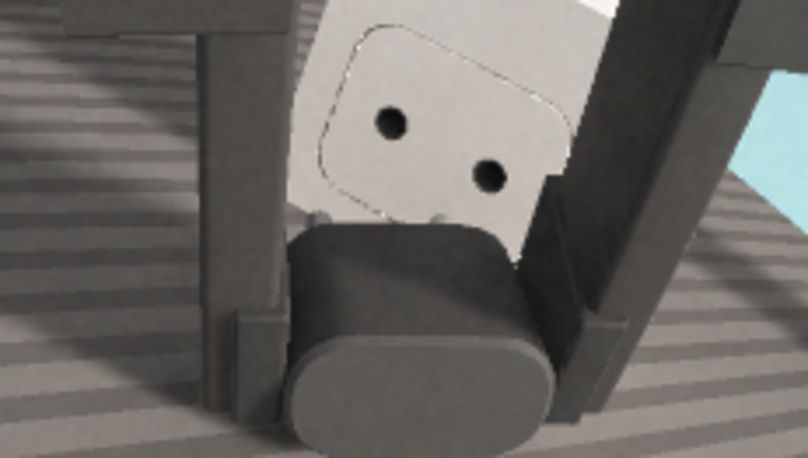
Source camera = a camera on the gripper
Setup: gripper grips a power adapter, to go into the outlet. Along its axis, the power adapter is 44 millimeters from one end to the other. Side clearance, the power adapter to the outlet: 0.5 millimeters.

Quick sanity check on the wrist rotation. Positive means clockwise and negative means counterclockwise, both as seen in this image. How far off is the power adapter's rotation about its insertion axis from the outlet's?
-15°

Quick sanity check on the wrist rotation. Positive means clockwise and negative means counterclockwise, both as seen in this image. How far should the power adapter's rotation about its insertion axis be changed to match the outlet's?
15°

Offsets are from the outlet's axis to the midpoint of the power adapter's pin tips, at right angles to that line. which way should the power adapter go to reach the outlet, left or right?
right

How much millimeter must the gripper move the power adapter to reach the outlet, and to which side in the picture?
1 mm to the right

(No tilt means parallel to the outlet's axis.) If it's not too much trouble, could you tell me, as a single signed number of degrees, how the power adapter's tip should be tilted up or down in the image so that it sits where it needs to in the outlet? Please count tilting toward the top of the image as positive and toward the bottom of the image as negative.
-11°

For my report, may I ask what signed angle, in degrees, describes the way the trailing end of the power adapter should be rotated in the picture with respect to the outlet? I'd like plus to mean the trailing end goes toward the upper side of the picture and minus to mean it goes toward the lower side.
+11°

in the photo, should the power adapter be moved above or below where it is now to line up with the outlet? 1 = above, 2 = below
1

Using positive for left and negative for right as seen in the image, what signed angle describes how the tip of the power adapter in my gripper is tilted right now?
31°

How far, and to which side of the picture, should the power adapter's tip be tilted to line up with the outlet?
31° to the right

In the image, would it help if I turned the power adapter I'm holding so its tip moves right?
Yes
